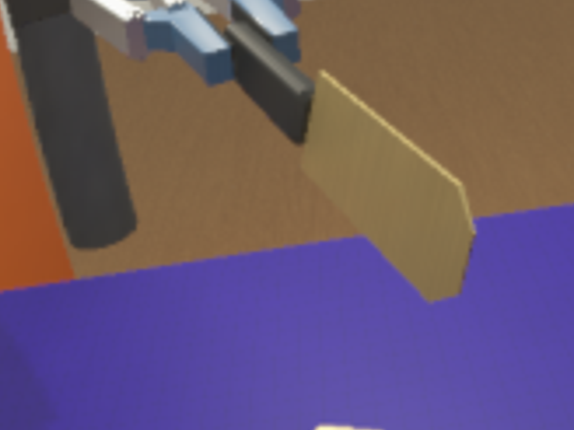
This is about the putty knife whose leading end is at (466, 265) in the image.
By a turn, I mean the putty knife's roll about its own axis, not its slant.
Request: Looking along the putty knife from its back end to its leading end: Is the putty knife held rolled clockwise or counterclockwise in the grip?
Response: counterclockwise
